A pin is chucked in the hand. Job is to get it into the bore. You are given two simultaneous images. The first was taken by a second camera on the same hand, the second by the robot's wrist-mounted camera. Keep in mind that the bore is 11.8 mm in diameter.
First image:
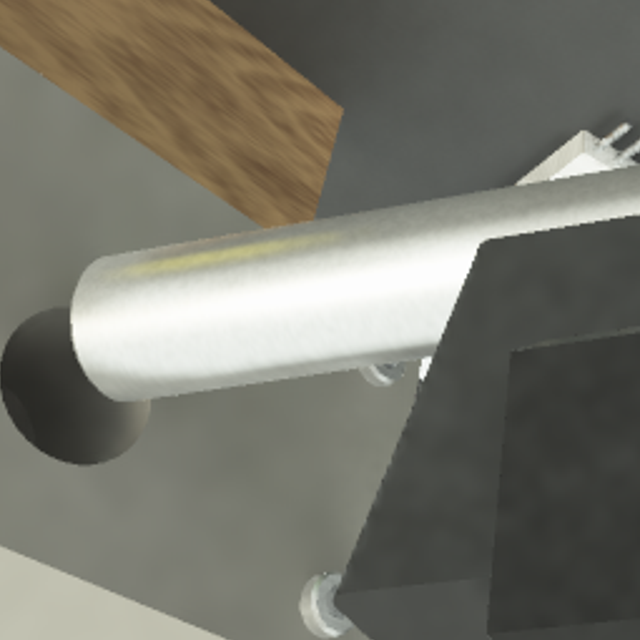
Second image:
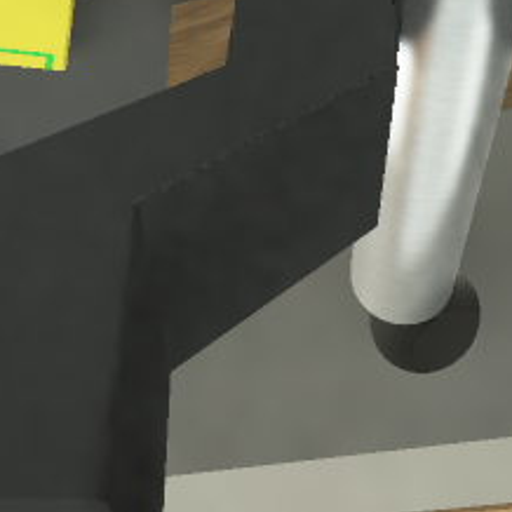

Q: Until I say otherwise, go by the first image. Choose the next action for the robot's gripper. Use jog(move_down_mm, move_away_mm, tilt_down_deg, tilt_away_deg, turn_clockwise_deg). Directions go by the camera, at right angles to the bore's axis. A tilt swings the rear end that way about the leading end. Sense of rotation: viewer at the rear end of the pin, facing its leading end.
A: jog(2.4, -1.5, -16, -15, 0)
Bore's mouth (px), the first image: (79, 384)
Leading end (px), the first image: (112, 329)
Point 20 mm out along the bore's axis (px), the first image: (264, 294)
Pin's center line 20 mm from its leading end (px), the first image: (373, 288)
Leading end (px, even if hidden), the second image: (401, 277)
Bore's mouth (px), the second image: (424, 315)
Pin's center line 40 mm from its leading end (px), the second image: (443, 47)
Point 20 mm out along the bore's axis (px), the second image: (362, 239)
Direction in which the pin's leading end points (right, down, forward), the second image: [0.00, 0.64, 0.77]
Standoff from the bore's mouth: 4.0 mm
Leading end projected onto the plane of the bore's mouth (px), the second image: (412, 291)
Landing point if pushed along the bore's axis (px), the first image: (79, 346)
